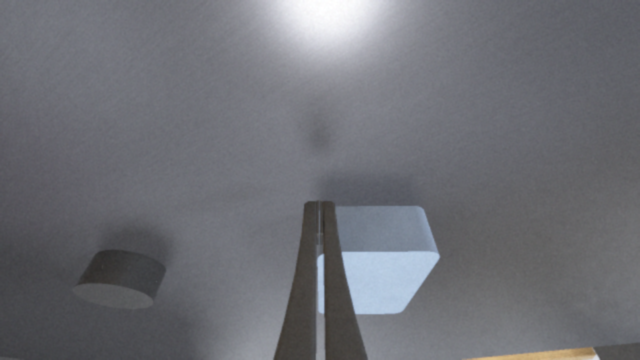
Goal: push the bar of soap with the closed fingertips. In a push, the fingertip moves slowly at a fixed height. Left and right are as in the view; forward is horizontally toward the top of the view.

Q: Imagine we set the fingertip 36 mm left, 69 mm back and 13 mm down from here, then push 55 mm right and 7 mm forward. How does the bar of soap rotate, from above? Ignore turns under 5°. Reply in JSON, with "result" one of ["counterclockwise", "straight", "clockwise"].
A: {"result": "clockwise"}
